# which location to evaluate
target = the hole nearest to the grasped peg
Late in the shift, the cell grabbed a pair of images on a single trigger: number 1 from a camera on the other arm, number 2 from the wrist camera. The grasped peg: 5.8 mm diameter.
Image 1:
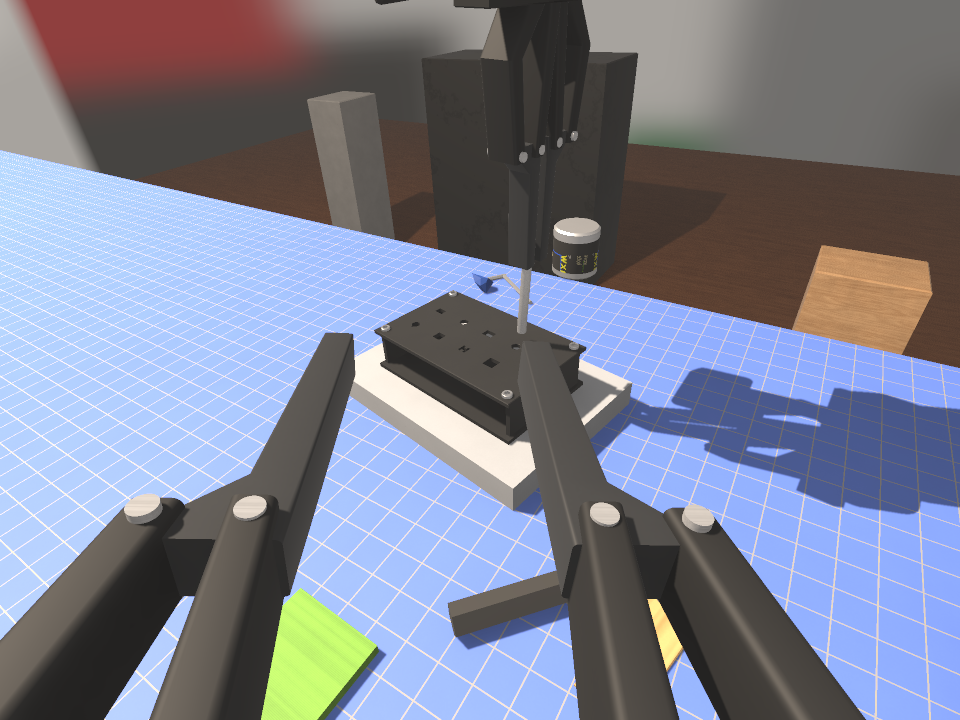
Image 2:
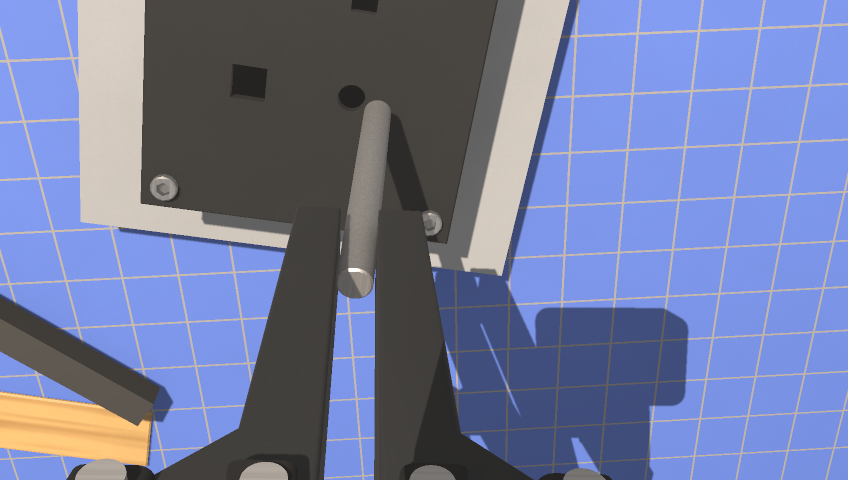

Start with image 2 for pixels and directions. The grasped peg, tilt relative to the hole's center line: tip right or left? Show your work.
Tip at (377,112)
50 mm back along its center line: (360,238)
If it were straight, that would be at (378,210)
The difference has a component of 16.1 px left
At about 6.09 px/mm, that's 16.1 / 6.09 = 2.6 mm
Its rear end leans asin(2.6 / 50) = 3° that way, so its tip points right
Final answer: right
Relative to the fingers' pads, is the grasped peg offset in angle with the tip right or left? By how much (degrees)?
right, 3 deg
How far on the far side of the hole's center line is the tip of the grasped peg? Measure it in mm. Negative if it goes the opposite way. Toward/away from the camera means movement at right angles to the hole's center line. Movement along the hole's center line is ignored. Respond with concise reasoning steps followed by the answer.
Image 2: tip at (377,112), hole at (351,98)
Image 1: tip at (521,331), hole at (516,346)
Let g be the gap along the axis, d the offset away from image 2's camera, and s the offset to the right in image 2
s ≈ 5.8 mm
In image 2 it looks 2.3 mm out along the axis: 0.31 g + 0.95 d - 0.05 s = 2.3
In image 1 it looks 9.3 mm out along the axis: 0.83 g - 0.31 d + 0.46 s = 9.3
Solving: g = 8.0 mm, d = 0.1 mm
Final answer: +0.1
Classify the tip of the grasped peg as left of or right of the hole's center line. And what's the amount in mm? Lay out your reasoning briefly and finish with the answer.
Tip at (377,112), hole at (351,98)
Gap along the axis ≈ 8.0 mm
Pushed straight in, it lands at (377,100)
Its miss has a component of 26.0 px right
Scale that way ≈ 4.48 px/mm
Offset = 26.0 / 4.48 = 5.8 mm
Final answer: right, 5.8 mm
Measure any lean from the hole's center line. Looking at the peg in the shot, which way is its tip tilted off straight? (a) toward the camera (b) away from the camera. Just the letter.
a
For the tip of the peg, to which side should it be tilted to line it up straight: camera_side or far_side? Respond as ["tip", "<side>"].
["tip", "far_side"]
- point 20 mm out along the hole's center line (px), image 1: (516,318)
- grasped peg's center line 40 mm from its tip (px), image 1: (526,276)
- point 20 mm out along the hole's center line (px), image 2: (349,129)
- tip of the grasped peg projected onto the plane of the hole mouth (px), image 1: (521,342)
